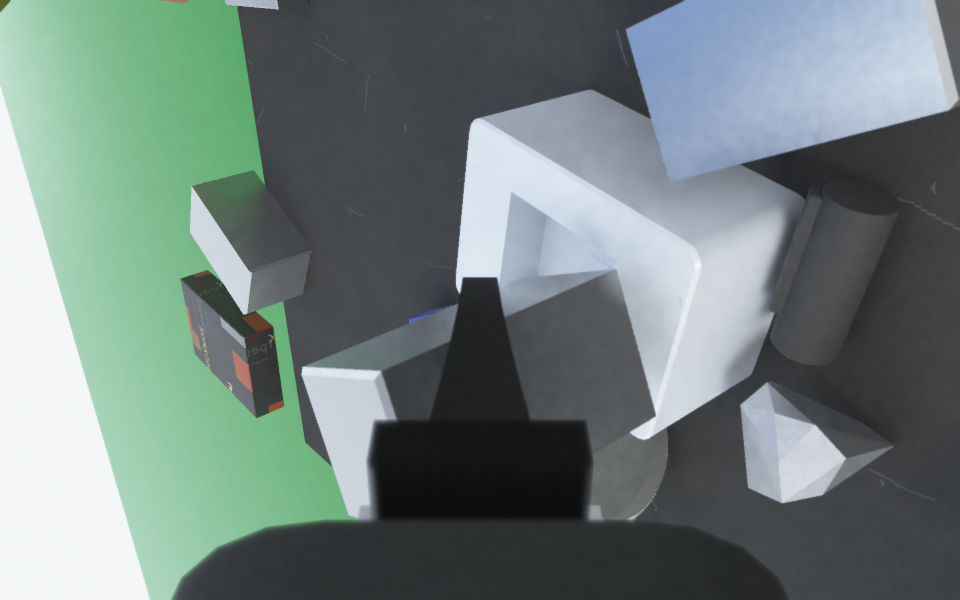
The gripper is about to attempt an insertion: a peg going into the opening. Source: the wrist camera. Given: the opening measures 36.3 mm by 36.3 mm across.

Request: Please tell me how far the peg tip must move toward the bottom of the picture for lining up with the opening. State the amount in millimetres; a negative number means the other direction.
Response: -16
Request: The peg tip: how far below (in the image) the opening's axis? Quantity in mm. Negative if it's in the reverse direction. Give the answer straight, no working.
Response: 16
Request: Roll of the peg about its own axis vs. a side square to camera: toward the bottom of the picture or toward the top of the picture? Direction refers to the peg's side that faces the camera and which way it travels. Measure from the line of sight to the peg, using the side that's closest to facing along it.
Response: Down
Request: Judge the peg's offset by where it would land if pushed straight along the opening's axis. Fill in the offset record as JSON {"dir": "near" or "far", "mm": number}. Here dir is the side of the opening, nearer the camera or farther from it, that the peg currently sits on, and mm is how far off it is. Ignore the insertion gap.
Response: {"dir": "near", "mm": 15}
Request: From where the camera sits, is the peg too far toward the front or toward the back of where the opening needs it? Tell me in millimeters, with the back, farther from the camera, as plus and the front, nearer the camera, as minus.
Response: -15 mm
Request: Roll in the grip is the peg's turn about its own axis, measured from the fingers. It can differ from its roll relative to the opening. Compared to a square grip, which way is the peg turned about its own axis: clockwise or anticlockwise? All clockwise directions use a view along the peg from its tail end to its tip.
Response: Anticlockwise
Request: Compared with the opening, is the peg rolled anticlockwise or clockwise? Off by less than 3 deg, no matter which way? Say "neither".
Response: Anticlockwise
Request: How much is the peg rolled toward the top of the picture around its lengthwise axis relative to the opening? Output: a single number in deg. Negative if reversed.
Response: 35
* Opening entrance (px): x=550, y=285
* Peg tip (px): x=587, y=341
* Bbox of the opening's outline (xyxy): [496, 191, 615, 380]
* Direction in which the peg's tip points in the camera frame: [0.77, -0.32, 0.55]
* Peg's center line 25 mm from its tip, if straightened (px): x=505, y=382
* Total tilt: 0 deg
